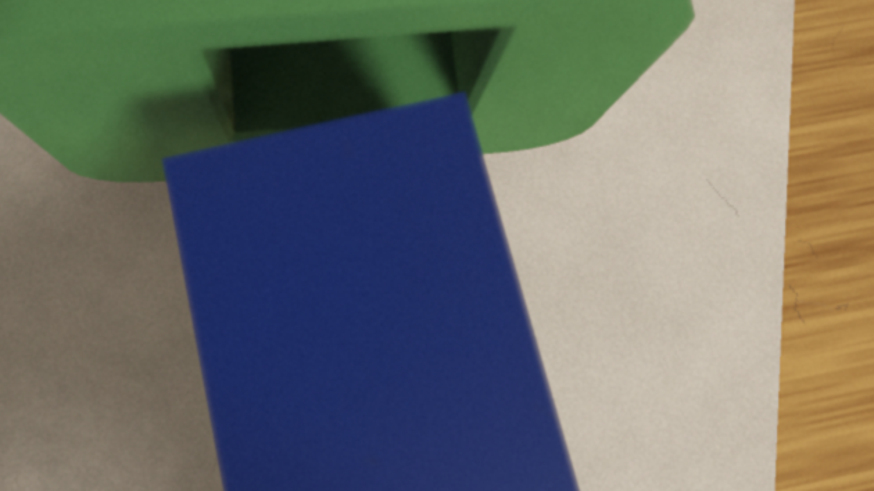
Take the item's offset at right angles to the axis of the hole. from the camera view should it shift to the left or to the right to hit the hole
to the right

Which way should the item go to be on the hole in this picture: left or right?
right

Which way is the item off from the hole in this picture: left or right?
left

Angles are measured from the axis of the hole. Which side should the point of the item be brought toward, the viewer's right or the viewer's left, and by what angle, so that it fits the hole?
The viewer's right, 8.2°

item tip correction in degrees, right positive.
8.2

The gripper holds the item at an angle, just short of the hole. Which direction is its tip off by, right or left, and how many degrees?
Left, 8.2 degrees
